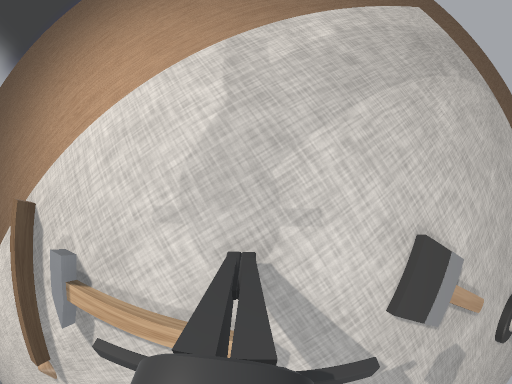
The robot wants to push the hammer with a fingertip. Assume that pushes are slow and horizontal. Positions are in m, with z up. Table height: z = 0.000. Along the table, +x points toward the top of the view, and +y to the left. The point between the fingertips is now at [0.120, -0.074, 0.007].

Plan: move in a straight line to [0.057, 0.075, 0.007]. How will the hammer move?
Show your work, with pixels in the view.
The push goes from [241, 256] to [82, 305].
In the view, it goes mostly left.
The center of mass is at [71, 288].
The push's line passes below the center of mass.
Pushing left, below the center of mass, turns it clockwise.
Answer: It slides, and turns clockwise by about 50° (seen from above).

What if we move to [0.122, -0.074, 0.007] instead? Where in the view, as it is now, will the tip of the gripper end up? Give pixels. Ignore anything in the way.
[241, 253]

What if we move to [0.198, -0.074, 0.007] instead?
[242, 141]

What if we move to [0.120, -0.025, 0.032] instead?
[154, 257]

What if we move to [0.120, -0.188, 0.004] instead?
[392, 246]

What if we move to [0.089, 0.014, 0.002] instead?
[131, 285]
